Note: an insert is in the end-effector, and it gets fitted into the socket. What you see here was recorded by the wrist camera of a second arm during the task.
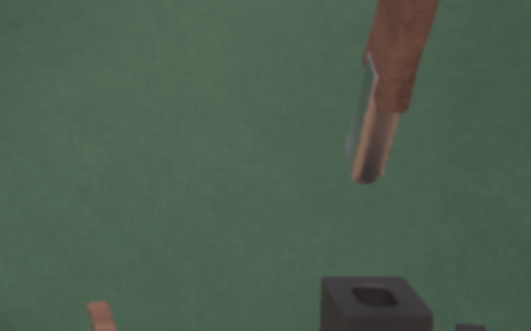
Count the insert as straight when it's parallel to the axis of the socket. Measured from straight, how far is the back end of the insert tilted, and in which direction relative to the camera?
27.5°, toward the camera

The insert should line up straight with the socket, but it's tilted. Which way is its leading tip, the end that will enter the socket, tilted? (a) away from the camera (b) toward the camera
a

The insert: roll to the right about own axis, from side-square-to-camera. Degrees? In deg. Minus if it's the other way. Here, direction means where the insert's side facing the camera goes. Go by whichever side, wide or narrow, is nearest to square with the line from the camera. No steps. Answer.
20.2

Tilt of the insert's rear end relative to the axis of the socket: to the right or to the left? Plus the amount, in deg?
right, 9.0 deg

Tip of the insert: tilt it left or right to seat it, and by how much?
Right by 9.0°
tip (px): (361, 173)
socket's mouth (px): (374, 294)
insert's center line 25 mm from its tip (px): (397, 33)
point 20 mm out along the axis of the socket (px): (381, 165)
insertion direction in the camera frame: [0.00, 0.99, 0.17]
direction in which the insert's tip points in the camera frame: [-0.03, 0.78, 0.62]

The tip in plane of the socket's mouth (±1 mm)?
no
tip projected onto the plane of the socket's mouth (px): (355, 294)
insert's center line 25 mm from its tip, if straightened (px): (368, 2)
